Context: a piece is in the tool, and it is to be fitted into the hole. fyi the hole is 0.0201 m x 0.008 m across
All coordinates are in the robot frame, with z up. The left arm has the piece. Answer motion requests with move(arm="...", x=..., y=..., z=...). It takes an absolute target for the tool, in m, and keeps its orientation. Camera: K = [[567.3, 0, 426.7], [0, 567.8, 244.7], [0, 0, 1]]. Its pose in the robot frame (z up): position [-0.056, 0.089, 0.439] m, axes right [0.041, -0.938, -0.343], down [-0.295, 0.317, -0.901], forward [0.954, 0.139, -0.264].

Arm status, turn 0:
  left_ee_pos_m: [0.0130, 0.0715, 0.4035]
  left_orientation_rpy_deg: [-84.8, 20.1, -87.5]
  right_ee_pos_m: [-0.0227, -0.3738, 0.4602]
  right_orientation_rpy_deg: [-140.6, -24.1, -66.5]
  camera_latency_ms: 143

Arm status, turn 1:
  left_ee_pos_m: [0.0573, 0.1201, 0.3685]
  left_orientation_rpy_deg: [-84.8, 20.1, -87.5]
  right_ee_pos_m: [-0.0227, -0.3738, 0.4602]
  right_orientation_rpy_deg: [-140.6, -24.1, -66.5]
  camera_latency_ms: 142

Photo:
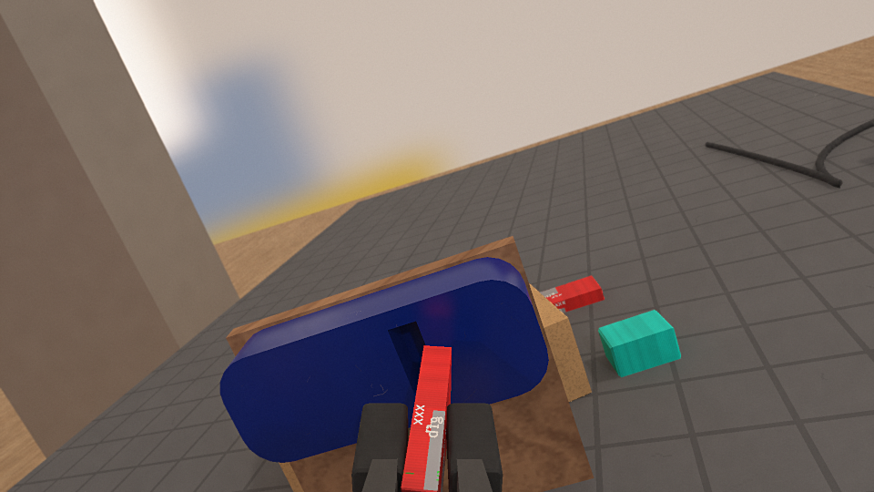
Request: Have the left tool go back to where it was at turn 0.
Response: move(arm="left", x=0.0130, y=0.0715, z=0.4035)
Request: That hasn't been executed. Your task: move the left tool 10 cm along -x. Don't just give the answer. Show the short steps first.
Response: Now at [0.0573, 0.1201, 0.3685]
Move by [-0.1000, 0.0000, 0.0000]
x: 0.0573 - 0.1000 = -0.0427
y: 0.1201 + 0.0000 = 0.1201
z: 0.3685 + 0.0000 = 0.3685
So: move(arm="left", x=-0.0427, y=0.1201, z=0.3685)
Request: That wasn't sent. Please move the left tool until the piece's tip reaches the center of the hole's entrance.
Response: move(arm="left", x=0.0643, y=0.1257, z=0.3712)
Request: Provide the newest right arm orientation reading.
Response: [-140.6, -24.1, -66.5]
